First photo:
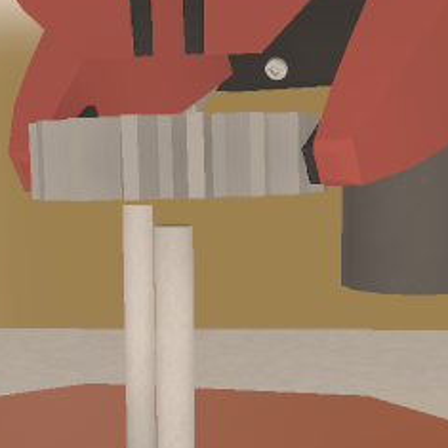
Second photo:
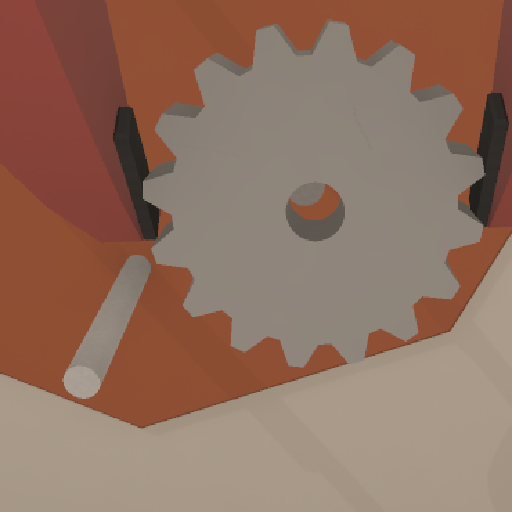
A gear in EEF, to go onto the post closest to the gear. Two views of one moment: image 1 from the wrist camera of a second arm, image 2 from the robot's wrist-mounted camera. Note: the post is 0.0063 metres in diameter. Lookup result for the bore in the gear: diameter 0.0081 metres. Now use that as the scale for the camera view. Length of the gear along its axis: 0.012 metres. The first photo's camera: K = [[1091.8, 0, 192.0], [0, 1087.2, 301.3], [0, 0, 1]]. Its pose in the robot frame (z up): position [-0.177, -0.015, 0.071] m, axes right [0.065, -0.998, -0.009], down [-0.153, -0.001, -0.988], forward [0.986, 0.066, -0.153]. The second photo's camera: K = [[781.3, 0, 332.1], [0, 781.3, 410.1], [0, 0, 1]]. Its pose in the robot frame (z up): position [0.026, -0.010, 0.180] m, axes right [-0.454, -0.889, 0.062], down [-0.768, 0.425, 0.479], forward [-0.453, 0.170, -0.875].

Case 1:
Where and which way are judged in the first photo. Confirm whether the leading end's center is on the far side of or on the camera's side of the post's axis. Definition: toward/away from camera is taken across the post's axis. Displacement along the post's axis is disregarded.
camera's side
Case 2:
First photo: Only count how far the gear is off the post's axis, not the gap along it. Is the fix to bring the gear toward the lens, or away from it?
Away from the lens, 0.7 mm.
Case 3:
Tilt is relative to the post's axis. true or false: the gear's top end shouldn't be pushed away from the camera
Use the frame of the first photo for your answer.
true
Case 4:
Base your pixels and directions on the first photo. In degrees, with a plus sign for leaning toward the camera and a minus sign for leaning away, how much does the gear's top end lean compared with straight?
-2°
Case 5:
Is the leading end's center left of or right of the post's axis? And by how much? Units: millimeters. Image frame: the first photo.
1.1 mm right
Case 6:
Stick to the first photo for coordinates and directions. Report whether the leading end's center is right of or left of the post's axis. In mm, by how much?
1.1 mm right
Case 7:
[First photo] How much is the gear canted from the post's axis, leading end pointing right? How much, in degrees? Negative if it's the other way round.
1
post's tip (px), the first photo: (173, 225)
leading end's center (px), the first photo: (179, 194)
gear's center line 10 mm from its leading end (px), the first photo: (178, 132)
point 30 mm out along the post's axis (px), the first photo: (171, 36)
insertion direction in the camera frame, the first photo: [0.01, 0.99, 0.15]
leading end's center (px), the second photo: (314, 193)
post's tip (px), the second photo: (304, 185)
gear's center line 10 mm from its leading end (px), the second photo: (315, 208)
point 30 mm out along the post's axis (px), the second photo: (312, 241)
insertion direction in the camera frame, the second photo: [-0.06, -0.48, 0.88]
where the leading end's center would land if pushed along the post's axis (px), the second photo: (313, 185)
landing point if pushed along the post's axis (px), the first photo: (180, 225)
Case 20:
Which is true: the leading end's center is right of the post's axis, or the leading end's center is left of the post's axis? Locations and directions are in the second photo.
right
